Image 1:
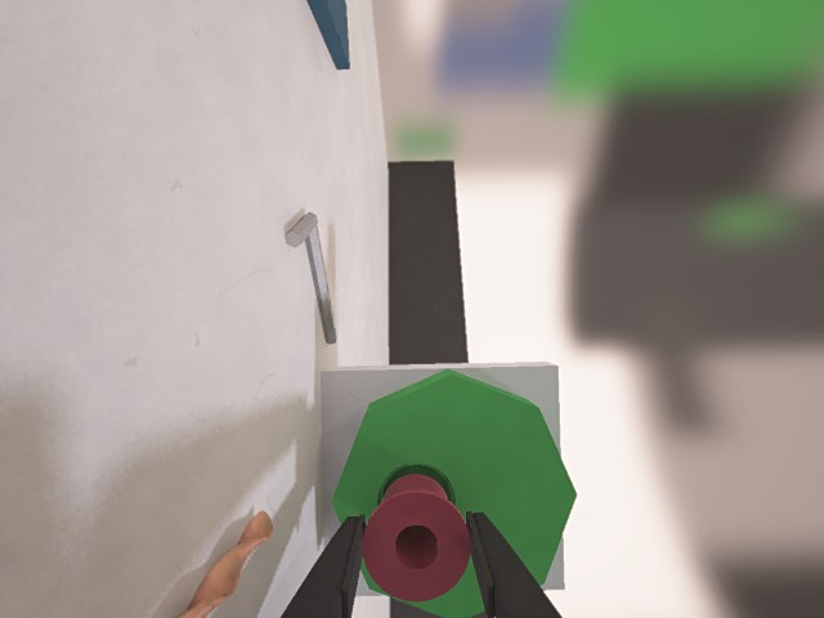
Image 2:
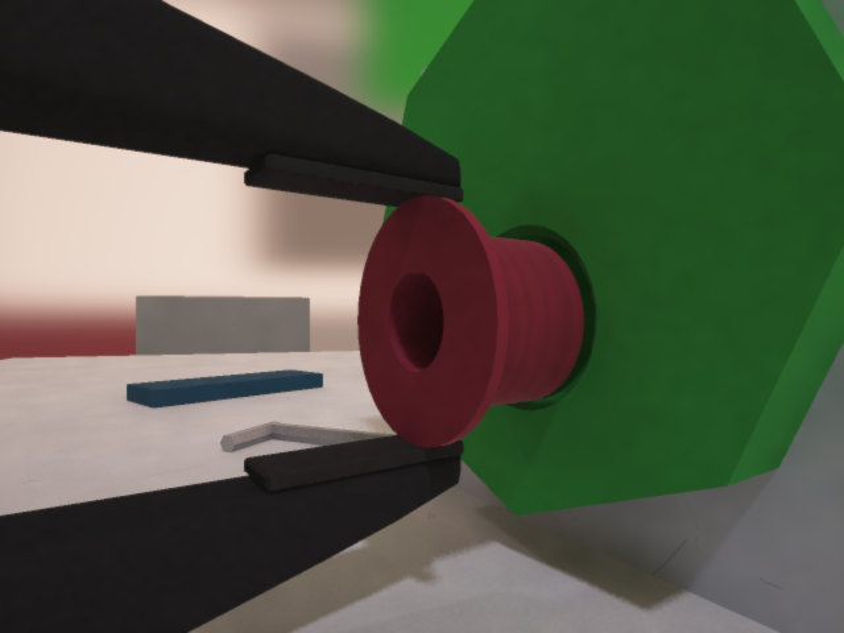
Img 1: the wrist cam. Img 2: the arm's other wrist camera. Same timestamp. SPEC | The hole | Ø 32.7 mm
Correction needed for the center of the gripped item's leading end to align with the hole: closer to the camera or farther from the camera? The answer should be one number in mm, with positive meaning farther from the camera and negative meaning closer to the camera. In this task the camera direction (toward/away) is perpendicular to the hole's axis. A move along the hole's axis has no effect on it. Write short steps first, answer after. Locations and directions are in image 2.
Image 2: leading end at [519, 320], hole at [520, 317]
Image 1: leading end at [415, 507], hole at [416, 501]
Let g be the gap along the axis, d the offset away from image 2's camera, and s the offset downward in image 2
s ≈ 0.6 mm
In image 2 it looks 0.2 mm out along the axis: 0.72 g + 0.7 d = 0.2
In image 1 it looks 2.2 mm out along the axis: 0.51 g - 0.86 d - 0.01 s = 2.2
Solving: g = 1.8 mm, d = -1.5 mm
=> 1.5
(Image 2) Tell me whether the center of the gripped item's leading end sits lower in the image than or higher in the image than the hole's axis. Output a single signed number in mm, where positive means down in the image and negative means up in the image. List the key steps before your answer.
Leading end at [519, 320], hole at [520, 317]
Gap along the axis ≈ 1.7 mm
Pushed straight in, it lands at [525, 320]
Its miss has a component of 3.2 px down in the image
Scale that way ≈ 5.07 px/mm
Offset = 3.2 / 5.07 = 0.6 mm
=> 0.6
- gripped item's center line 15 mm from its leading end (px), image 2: [458, 321]
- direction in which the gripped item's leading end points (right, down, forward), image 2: [0.83, 0.00, 0.56]
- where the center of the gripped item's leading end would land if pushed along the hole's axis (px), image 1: [415, 505]
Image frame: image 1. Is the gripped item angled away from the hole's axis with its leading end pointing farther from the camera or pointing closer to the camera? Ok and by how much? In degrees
0°
